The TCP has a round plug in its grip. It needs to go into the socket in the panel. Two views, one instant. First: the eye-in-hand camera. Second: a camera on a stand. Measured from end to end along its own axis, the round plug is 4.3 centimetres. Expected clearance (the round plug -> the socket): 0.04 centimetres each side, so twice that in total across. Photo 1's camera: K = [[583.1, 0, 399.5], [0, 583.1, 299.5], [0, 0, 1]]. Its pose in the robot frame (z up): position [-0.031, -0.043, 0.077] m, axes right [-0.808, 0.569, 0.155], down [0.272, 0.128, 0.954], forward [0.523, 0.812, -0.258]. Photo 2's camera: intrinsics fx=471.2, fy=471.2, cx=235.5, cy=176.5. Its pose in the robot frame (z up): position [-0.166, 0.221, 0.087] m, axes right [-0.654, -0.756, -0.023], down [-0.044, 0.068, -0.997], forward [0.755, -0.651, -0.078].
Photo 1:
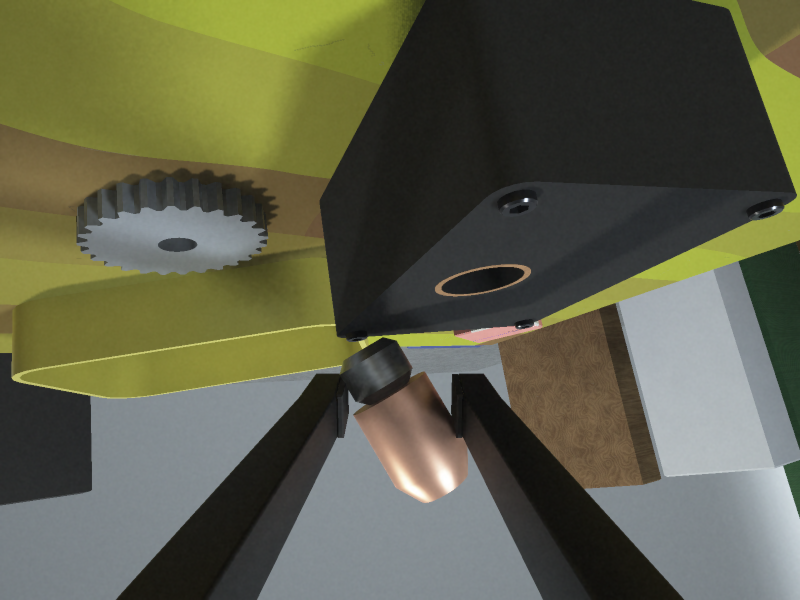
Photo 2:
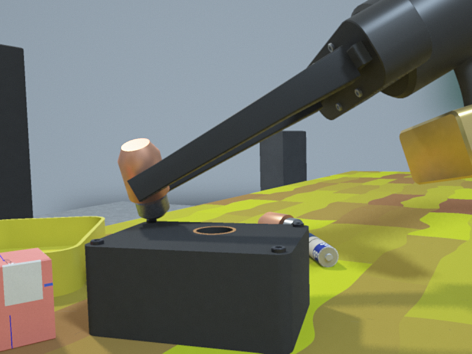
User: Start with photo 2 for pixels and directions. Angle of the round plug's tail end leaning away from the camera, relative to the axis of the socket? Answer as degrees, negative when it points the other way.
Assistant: -22.3
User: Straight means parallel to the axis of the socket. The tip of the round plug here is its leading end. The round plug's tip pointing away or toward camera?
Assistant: away
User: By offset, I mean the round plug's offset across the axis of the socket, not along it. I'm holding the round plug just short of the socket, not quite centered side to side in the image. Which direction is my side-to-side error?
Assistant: Leftward.
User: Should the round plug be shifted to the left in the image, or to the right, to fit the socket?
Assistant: It should be shifted to the right.
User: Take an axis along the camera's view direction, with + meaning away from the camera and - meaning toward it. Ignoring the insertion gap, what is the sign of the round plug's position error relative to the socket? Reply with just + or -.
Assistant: +
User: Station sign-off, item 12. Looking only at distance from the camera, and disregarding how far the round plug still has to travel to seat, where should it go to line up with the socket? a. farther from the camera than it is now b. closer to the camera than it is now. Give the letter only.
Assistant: b
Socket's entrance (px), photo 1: (482, 281)
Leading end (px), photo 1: (363, 348)
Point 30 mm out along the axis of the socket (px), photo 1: (509, 414)
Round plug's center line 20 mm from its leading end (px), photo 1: (400, 411)
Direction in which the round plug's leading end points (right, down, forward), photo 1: [-0.51, -0.86, 0.05]
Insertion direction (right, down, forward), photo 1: [-0.15, -0.95, 0.26]
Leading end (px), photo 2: (155, 213)
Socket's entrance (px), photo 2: (214, 230)
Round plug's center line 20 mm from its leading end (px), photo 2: (146, 183)
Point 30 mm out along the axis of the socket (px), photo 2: (213, 171)
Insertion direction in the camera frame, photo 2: [0.02, 1.00, 0.08]
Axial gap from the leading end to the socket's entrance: 5 mm
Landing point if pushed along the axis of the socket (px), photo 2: (155, 222)
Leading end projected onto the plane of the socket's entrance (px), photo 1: (360, 330)
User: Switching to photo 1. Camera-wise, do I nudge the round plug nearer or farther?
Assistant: nearer
